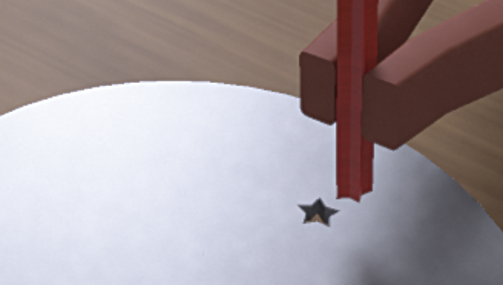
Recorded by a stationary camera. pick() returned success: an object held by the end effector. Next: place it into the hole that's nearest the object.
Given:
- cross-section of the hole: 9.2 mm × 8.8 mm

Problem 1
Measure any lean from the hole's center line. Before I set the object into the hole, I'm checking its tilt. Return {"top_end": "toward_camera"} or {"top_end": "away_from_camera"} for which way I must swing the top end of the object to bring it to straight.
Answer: {"top_end": "toward_camera"}

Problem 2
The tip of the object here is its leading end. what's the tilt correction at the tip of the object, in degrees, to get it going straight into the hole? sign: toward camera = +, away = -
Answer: -4°

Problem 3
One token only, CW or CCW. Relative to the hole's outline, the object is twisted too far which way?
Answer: CW

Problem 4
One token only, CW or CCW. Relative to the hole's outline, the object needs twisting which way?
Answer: CCW

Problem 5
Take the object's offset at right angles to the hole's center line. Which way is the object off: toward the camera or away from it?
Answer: Toward the camera, 1 mm.

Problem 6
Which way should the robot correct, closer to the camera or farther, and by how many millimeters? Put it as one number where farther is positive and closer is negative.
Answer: +1 mm

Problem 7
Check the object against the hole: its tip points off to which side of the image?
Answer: Right

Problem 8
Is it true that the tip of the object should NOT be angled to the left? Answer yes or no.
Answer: no

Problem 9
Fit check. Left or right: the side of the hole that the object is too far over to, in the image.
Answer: Right

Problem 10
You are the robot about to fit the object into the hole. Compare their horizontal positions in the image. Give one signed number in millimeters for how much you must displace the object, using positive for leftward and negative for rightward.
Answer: +7 mm
